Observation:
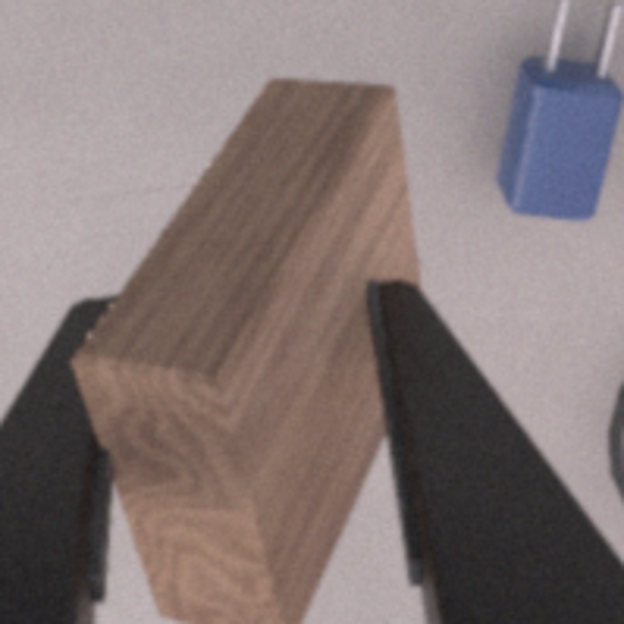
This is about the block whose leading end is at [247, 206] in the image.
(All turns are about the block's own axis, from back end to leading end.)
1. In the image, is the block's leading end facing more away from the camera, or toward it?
Toward
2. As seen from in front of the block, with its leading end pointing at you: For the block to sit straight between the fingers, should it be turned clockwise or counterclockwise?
Counterclockwise
